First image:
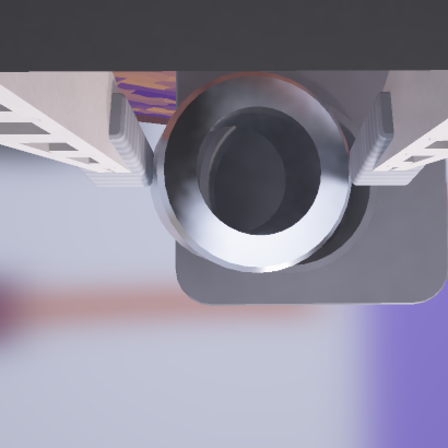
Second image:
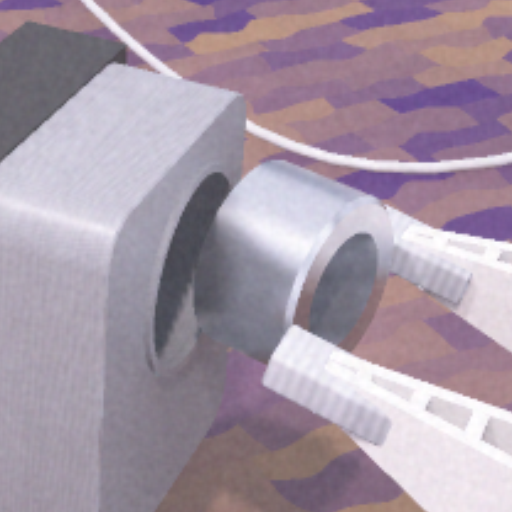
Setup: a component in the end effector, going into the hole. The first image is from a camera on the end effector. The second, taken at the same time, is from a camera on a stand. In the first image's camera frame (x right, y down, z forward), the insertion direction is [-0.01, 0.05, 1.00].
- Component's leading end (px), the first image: [235, 179]
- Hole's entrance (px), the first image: [288, 183]
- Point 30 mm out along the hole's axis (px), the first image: [301, 169]
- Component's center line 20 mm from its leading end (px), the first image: [260, 170]
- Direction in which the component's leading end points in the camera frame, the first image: [-0.26, 0.04, 0.97]
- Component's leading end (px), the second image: [251, 249]
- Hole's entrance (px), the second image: [194, 269]
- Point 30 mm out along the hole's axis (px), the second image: [353, 315]
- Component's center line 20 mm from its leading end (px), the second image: [342, 290]
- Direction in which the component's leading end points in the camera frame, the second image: [-0.76, -0.28, 0.58]
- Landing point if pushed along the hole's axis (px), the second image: [219, 240]
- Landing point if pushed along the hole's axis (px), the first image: [236, 181]

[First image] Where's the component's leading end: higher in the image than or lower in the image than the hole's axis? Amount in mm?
Higher, 0.4 mm

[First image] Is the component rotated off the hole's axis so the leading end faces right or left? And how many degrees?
Left, 14°

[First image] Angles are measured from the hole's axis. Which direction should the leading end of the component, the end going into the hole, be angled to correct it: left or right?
right

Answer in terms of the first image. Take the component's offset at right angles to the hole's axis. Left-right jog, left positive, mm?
-11.8 mm

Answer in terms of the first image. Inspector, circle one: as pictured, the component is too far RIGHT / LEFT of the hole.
Left

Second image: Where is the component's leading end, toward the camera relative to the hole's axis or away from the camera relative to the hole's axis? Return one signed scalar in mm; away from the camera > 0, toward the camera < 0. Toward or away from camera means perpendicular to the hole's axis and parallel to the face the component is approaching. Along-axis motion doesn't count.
10.0

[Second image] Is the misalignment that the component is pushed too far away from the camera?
Yes

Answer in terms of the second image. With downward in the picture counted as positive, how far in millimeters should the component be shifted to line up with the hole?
+6.3 mm

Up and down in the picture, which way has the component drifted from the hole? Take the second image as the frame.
Up
